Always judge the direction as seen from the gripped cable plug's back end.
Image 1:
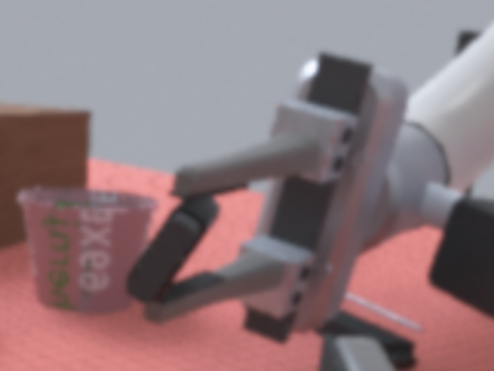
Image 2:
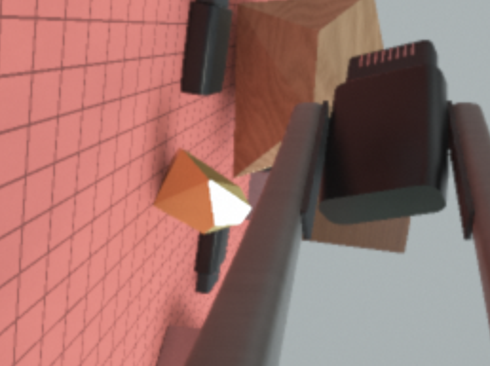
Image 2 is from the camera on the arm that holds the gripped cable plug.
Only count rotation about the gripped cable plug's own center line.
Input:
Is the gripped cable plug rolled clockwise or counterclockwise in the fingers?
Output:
Counterclockwise
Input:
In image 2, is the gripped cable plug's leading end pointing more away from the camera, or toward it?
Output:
Away
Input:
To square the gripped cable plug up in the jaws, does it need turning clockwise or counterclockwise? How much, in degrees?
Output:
Clockwise, 21°
